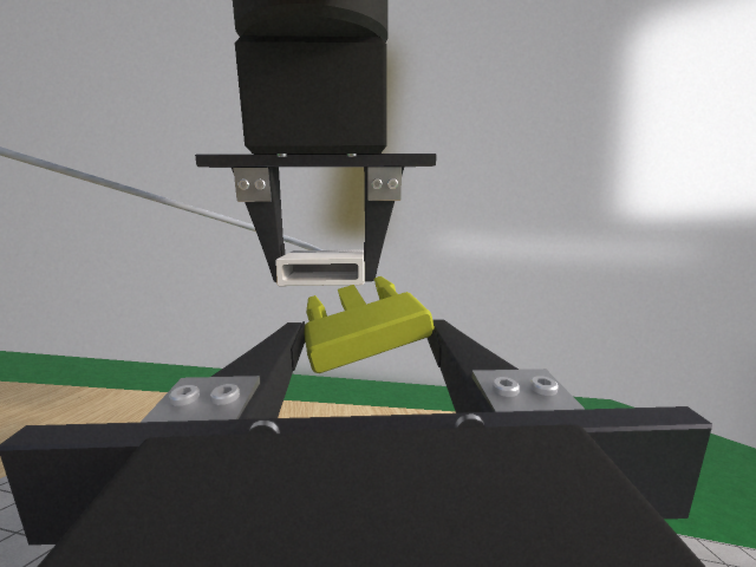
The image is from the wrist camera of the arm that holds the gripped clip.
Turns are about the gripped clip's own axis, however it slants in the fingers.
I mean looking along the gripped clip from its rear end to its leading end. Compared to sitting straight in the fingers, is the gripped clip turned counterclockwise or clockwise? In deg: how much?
counterclockwise, 12 degrees

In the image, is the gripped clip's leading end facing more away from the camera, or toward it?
away

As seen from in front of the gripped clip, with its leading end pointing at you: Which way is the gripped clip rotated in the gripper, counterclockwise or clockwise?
clockwise

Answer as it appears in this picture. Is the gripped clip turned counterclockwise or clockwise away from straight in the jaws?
counterclockwise

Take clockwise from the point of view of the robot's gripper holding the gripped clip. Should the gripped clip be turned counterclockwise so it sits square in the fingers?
no
